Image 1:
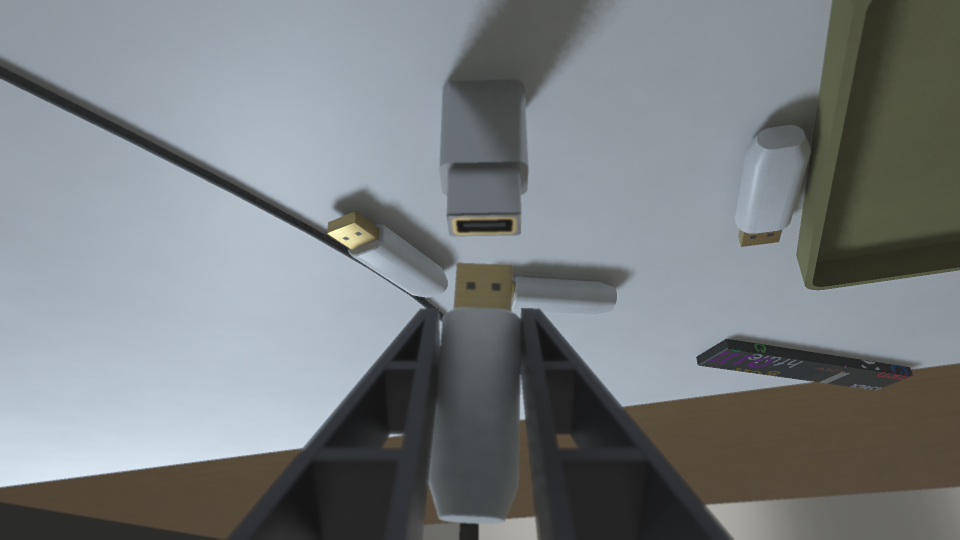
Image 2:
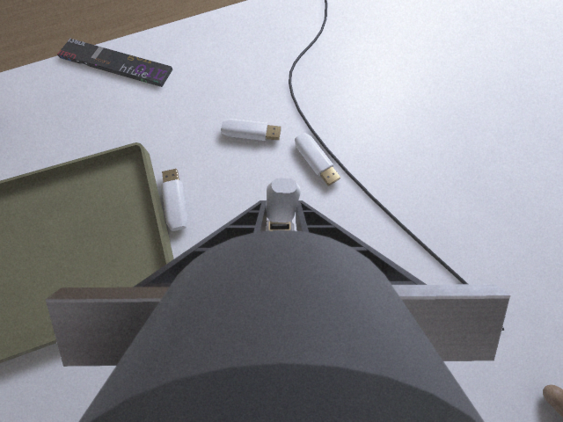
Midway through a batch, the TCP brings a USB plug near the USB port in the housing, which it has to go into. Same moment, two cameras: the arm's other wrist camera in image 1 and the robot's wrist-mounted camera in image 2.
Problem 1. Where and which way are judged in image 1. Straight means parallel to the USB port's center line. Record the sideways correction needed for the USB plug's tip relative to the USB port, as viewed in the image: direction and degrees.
Left, 2.8°
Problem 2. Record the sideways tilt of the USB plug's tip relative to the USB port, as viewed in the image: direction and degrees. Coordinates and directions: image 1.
Right, 2.8°
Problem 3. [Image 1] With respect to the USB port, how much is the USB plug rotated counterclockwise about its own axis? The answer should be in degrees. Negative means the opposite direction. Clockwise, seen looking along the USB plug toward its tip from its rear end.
-1.8
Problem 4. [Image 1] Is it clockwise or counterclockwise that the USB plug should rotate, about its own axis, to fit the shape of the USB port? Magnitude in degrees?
1.8 degrees counterclockwise
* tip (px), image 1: (484, 268)
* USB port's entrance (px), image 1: (484, 225)
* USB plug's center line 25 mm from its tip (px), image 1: (479, 377)
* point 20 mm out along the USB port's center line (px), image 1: (484, 305)
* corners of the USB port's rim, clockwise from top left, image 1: (455, 219), (512, 218), (512, 231), (457, 232)
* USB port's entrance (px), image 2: (279, 225)
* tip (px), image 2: (279, 220)
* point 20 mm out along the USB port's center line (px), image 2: (279, 215)
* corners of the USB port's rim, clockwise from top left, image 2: (269, 222), (289, 221), (289, 229), (270, 229)
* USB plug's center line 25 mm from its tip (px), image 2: (281, 206)
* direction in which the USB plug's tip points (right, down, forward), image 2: [-0.06, 0.35, 0.93]
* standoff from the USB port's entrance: 11.1 mm
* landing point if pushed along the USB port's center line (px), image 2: (279, 225)
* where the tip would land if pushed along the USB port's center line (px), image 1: (484, 225)
